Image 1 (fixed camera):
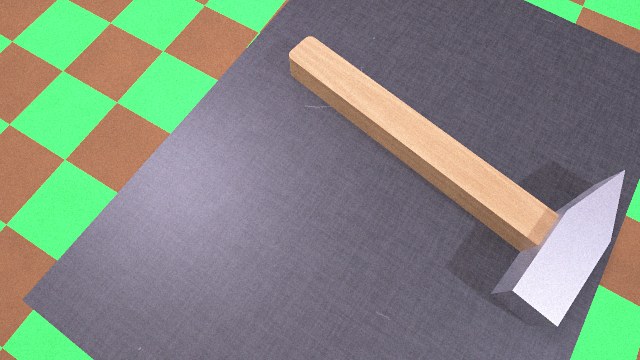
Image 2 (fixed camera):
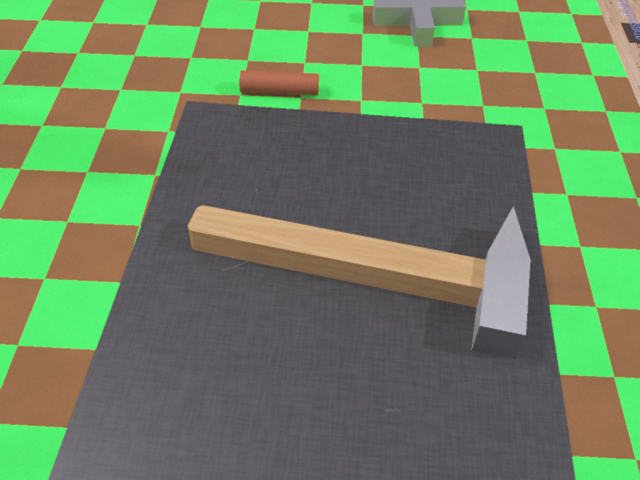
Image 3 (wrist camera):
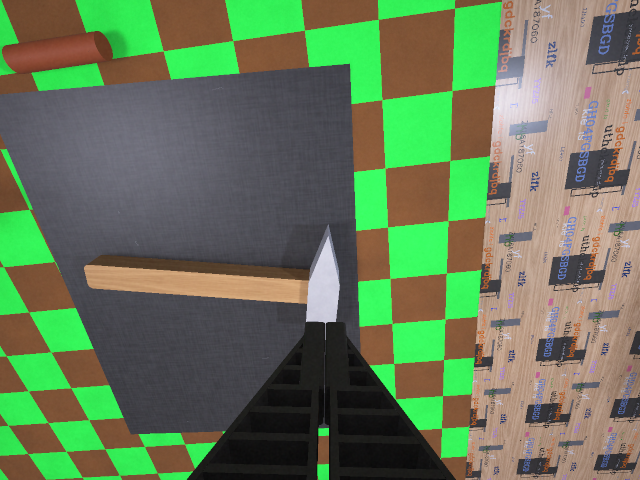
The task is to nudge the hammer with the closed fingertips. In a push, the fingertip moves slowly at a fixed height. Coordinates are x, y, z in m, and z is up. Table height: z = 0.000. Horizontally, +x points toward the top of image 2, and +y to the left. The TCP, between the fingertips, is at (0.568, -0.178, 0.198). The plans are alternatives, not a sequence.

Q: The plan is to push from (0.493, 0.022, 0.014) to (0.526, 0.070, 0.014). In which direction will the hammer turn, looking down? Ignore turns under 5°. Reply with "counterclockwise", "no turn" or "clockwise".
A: no turn

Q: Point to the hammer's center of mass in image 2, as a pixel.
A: (483, 284)

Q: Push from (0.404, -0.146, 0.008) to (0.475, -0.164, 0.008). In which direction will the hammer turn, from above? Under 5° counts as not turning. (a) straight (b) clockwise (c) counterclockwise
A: c
